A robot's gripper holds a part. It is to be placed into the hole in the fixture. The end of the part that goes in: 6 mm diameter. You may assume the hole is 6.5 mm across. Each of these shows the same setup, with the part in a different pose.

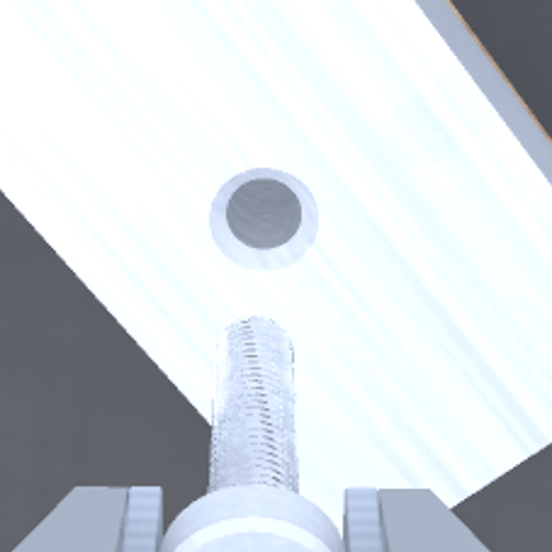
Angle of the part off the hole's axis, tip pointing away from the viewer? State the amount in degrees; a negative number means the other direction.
0
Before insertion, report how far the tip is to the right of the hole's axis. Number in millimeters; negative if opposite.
-0.8
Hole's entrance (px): (264, 220)
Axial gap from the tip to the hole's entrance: 20.2 mm

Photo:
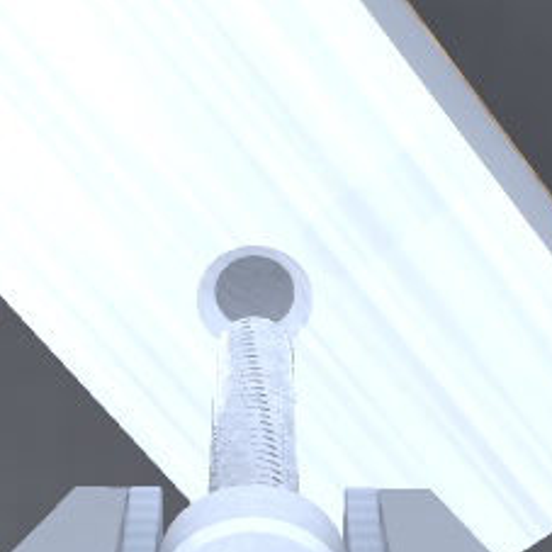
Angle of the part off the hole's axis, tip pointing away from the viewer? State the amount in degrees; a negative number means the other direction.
0
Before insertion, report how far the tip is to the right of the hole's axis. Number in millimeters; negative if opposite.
0.0
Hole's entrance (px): (254, 299)
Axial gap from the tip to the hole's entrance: 9.6 mm

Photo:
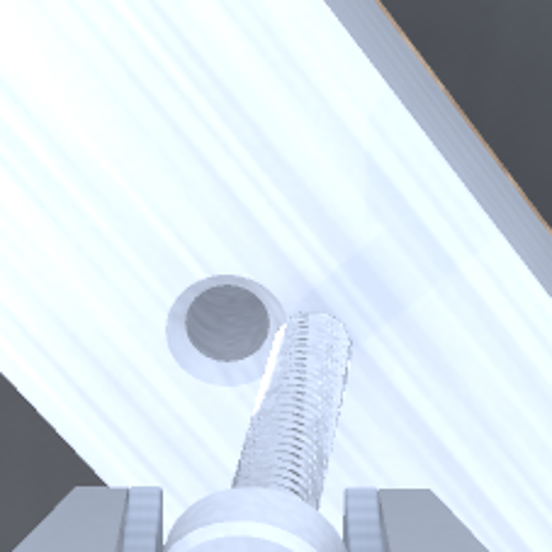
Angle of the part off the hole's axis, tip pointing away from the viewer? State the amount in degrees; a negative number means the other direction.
-1
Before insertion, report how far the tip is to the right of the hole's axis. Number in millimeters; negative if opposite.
+6.6
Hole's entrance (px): (227, 331)
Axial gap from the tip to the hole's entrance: 2.0 mm

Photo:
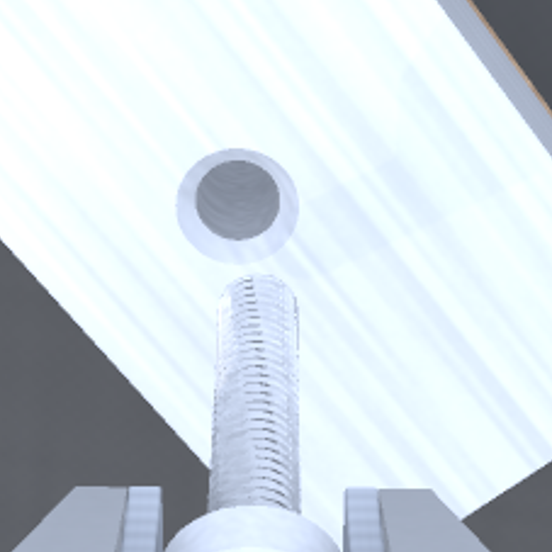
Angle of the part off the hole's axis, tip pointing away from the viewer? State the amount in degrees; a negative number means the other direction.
-9
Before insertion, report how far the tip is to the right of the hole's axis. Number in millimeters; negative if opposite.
+1.7
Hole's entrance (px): (237, 207)
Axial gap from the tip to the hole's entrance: 5.6 mm

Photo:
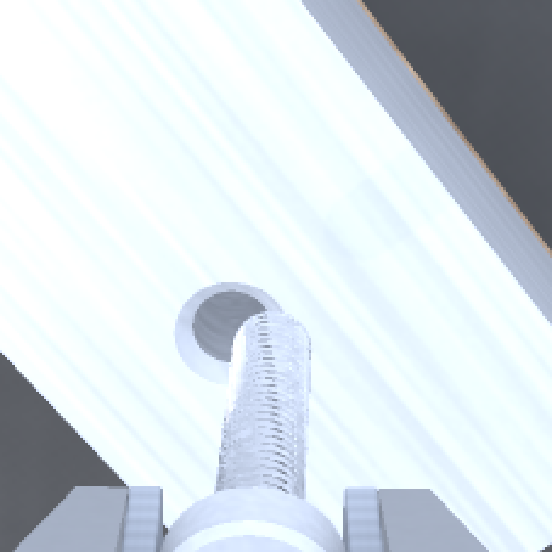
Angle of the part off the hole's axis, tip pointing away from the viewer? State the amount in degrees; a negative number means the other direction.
0
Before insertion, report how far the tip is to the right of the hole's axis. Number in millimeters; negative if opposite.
+3.2
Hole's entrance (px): (231, 334)
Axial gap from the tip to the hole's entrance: 10.3 mm

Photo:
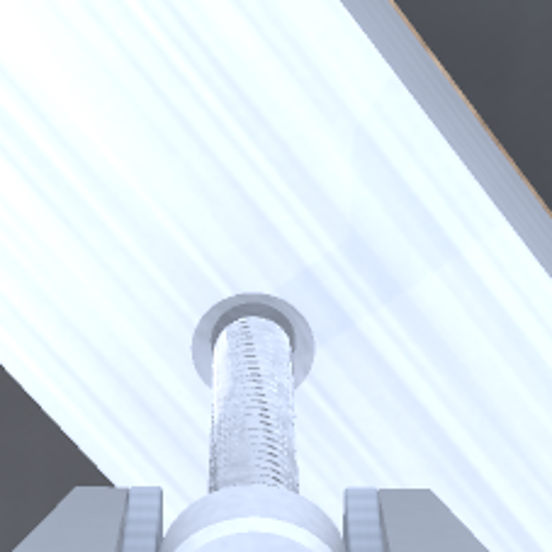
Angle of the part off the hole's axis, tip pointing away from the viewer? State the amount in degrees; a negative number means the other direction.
0
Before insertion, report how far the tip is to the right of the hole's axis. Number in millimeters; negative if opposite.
0.0
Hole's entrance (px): (253, 349)
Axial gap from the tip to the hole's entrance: 0.2 mm
